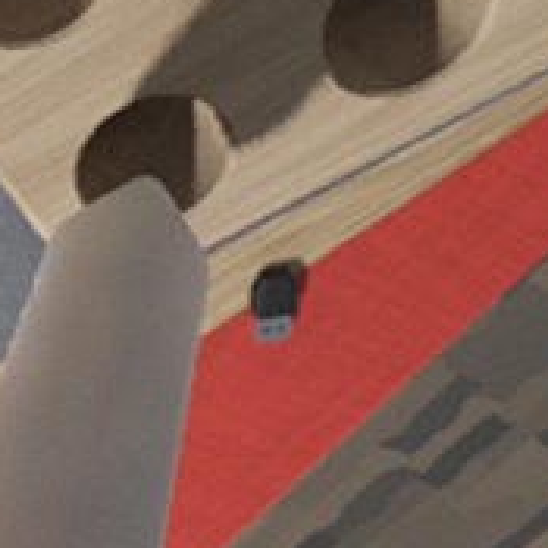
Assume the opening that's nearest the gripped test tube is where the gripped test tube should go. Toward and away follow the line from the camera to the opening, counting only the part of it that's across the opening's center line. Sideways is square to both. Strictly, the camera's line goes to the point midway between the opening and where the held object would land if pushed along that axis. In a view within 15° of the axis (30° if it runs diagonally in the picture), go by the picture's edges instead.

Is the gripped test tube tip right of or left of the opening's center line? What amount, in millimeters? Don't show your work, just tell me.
Left, 2.8 mm
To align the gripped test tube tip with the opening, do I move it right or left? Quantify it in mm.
Right, 2.8 mm
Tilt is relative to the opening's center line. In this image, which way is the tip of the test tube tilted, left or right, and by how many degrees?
Right, 20 degrees
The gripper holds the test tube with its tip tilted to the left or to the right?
The tip is tilted to the right.
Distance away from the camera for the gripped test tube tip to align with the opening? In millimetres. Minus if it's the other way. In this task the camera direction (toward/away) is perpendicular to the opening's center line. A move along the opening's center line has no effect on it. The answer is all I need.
-2.0
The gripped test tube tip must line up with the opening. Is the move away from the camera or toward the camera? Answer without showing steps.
Toward
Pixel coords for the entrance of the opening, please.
(154, 164)
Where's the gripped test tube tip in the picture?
(146, 192)
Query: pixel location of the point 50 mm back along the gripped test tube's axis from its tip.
(85, 417)
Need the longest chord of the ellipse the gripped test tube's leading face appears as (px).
38 px
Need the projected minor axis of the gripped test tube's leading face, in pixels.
31 px
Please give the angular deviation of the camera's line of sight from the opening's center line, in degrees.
37°
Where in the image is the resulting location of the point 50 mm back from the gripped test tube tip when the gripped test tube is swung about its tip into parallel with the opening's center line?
(256, 433)
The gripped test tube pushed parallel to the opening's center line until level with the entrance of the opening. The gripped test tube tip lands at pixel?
(141, 182)
